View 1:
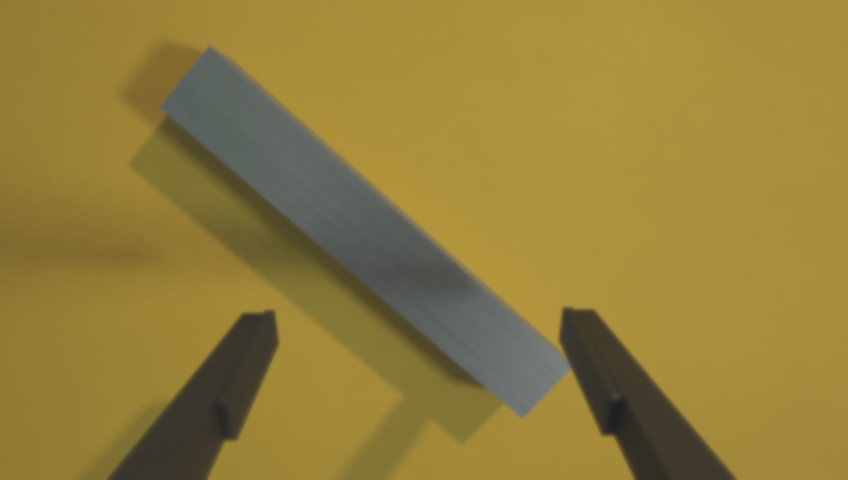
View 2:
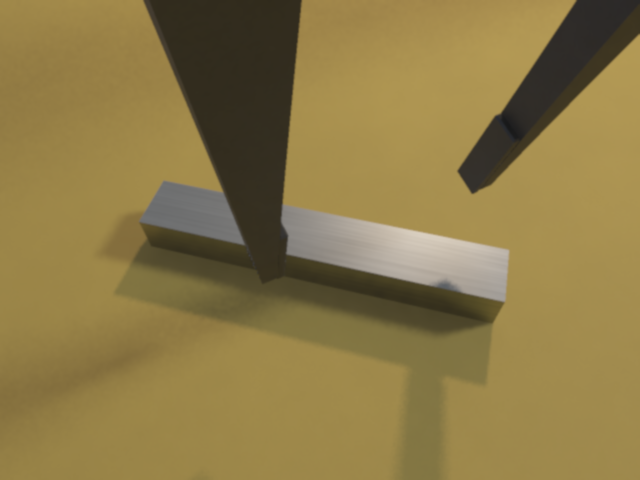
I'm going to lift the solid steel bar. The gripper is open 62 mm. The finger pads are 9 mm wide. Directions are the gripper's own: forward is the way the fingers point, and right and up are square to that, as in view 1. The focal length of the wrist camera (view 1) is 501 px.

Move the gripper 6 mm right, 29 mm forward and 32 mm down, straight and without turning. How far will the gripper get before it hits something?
About 22 mm

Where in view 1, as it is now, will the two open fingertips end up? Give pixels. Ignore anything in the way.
[335, 364] and [543, 362]

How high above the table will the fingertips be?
-3 mm
